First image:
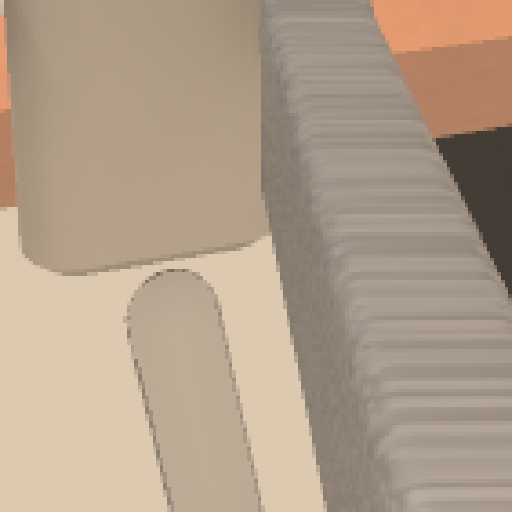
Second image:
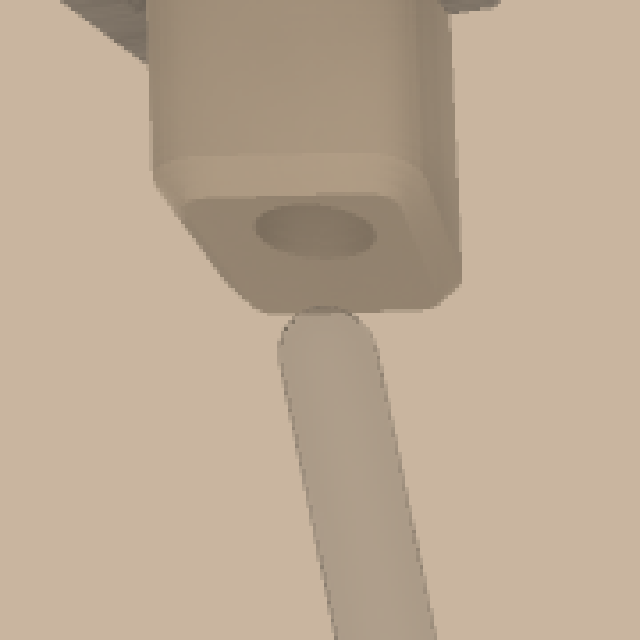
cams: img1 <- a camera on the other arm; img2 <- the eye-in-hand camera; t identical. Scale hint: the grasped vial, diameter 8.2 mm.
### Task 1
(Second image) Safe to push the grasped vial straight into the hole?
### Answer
No. Tilt the grasped vial's tail end 8 degrees left, pivoting on its leading end. Then push it straight in.
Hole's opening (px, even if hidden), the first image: (161, 213)
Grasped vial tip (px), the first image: (164, 281)
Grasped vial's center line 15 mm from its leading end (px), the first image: (195, 416)
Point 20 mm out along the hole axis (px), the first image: (169, 405)
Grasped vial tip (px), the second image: (319, 311)
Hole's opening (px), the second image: (316, 232)
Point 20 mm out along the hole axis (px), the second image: (325, 463)
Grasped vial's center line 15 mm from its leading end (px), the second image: (354, 481)
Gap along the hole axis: 7 mm
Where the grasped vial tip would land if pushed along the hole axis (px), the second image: (316, 232)
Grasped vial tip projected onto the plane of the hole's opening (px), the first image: (162, 213)
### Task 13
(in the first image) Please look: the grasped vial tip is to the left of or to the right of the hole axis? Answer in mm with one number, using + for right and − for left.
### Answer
0
